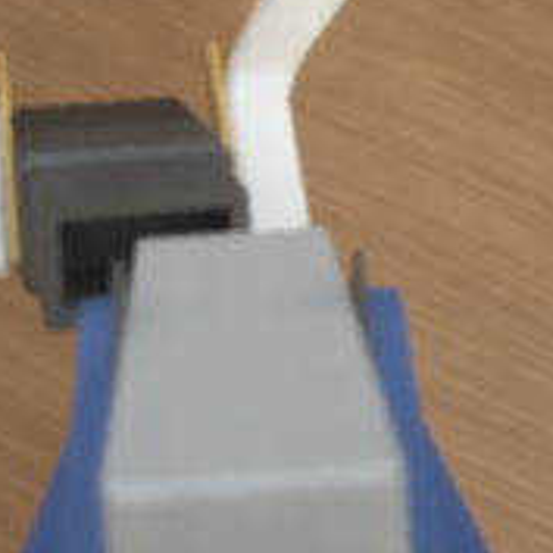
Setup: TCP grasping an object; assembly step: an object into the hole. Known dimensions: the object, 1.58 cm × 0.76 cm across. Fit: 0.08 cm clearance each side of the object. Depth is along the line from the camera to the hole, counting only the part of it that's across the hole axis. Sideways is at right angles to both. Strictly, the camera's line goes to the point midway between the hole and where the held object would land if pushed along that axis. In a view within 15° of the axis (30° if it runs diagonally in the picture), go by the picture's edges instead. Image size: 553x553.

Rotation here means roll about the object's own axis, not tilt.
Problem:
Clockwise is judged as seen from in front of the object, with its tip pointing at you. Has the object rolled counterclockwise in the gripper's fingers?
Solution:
no

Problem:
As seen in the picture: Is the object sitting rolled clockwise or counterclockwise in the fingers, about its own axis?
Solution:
counterclockwise
